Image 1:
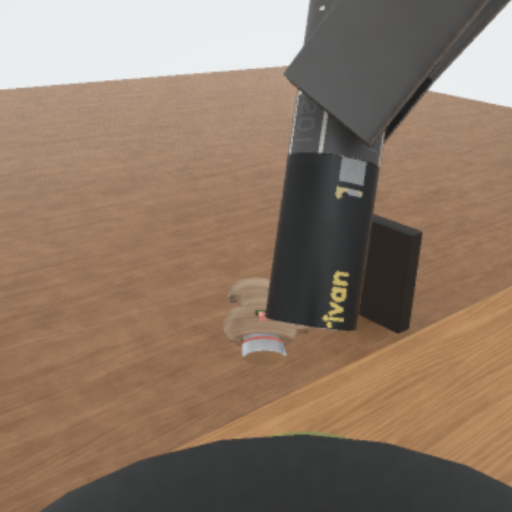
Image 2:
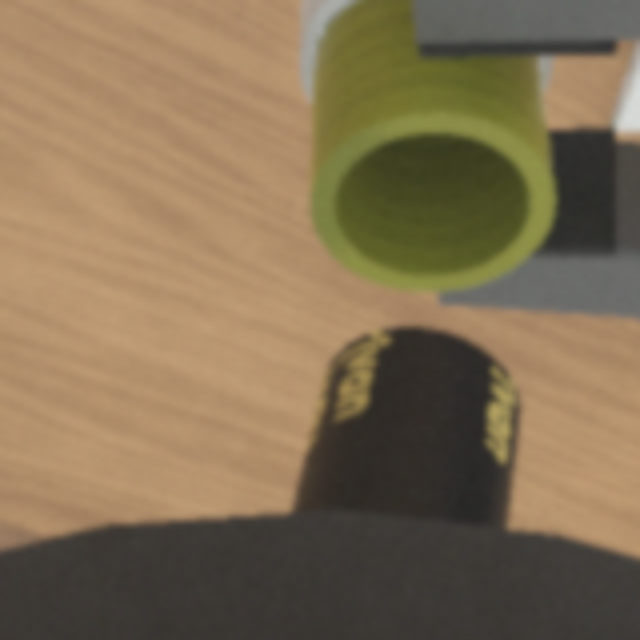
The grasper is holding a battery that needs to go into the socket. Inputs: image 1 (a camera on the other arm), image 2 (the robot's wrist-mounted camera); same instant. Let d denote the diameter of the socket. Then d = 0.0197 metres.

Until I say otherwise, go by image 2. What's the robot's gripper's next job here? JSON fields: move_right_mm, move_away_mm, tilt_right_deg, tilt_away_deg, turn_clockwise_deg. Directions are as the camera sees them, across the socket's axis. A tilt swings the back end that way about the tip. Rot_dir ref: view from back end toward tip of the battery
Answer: {"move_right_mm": 1.8, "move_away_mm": 0.2, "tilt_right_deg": 8, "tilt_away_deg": 7, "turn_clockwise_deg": 0}
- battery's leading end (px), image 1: x=310, y=324
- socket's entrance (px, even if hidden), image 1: x=307, y=451
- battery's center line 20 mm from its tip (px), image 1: x=324, y=224
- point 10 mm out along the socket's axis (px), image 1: x=308, y=403
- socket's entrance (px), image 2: x=432, y=206
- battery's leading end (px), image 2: x=420, y=401
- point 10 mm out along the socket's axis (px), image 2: x=435, y=278
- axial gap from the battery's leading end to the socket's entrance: 26 mm
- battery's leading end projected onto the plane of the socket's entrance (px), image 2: x=414, y=205
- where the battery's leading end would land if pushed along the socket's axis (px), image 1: x=309, y=448
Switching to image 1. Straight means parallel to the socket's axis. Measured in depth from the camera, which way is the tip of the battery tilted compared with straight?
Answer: Toward the camera
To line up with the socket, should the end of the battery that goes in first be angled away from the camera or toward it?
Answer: away
